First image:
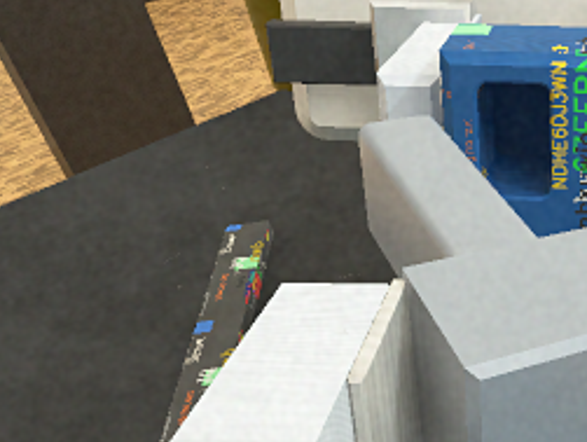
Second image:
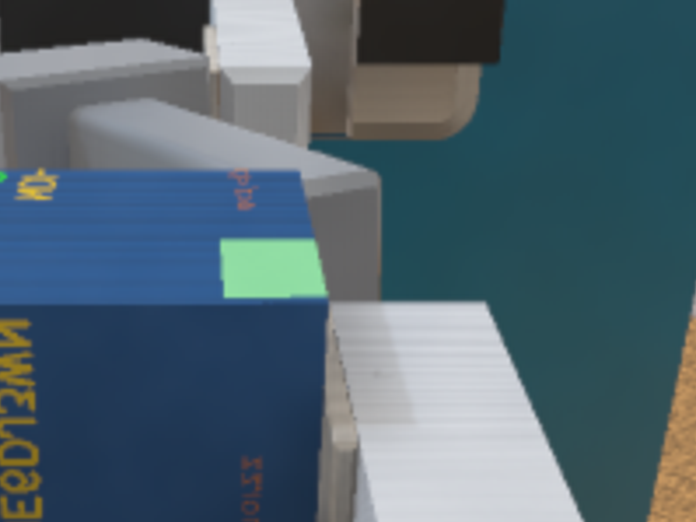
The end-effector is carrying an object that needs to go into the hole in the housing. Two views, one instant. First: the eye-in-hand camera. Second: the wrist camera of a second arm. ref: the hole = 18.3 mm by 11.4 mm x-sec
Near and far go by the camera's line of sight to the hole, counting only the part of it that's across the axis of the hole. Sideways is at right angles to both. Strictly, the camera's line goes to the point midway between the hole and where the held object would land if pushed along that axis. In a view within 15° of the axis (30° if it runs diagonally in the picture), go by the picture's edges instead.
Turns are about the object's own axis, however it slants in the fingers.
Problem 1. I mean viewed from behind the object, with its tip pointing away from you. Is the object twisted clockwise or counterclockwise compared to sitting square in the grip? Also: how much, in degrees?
2.2 deg clockwise

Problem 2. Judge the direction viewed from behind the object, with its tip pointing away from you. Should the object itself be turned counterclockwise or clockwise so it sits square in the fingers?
counterclockwise

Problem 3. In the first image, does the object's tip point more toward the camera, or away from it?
away
